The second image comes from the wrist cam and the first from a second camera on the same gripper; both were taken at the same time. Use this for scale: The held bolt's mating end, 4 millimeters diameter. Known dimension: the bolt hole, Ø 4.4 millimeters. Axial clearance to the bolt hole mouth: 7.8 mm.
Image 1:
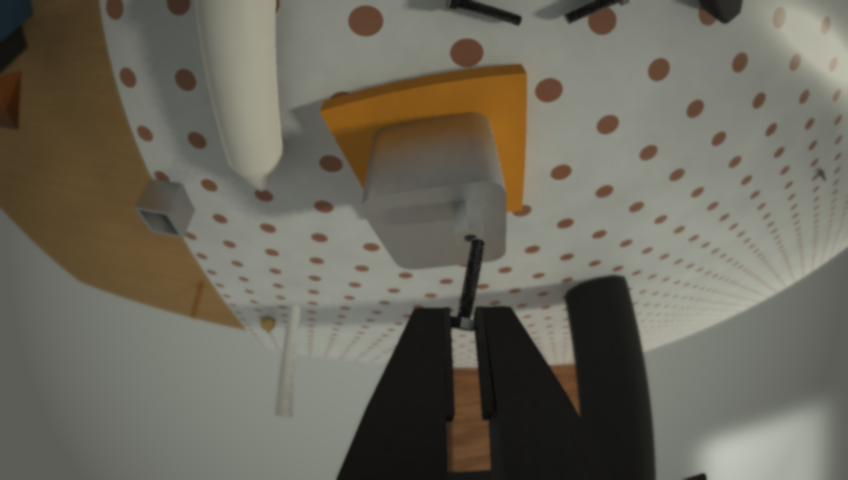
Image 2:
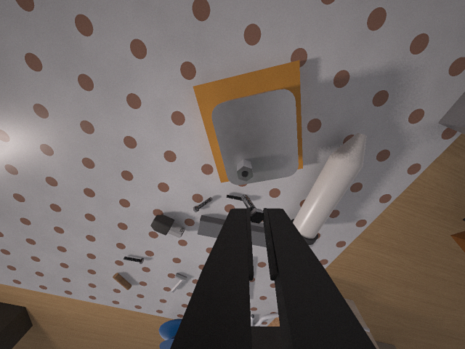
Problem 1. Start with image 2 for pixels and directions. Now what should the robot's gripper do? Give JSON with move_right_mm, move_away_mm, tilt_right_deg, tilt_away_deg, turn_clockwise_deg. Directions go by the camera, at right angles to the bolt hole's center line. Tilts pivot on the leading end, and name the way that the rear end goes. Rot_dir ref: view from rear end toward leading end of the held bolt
{"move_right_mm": 1.0, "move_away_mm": -11.4, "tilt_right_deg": -14, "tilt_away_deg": 11, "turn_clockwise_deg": 0}
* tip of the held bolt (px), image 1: (478, 240)
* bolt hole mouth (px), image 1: (470, 238)
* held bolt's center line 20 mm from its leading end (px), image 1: (464, 314)
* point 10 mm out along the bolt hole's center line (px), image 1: (472, 267)
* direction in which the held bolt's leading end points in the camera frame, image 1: [0.22, -0.93, 0.31]
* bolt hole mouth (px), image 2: (245, 174)
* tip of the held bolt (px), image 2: (244, 197)
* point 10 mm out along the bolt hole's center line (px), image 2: (245, 182)
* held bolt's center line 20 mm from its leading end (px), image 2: (255, 213)
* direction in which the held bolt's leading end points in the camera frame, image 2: [-0.21, -0.24, 0.95]
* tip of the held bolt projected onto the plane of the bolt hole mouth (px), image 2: (244, 190)
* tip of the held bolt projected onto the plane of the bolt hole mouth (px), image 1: (475, 216)
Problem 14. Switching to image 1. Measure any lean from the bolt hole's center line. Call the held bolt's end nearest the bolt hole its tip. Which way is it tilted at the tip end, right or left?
right
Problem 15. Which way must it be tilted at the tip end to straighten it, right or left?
left
